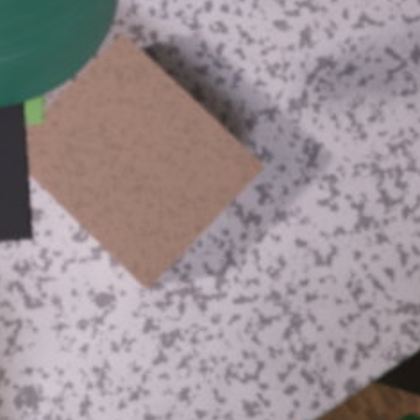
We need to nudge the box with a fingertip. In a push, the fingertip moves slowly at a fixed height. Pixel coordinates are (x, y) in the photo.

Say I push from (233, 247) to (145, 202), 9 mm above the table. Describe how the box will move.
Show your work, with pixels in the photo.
In the photo, it goes mostly left.
The center of mass is at (133, 162).
The push's line passes below the center of mass.
Pushing left, below the center of mass, turns it clockwise.
Answer: It slides, and turns clockwise by about 10° (seen from above).
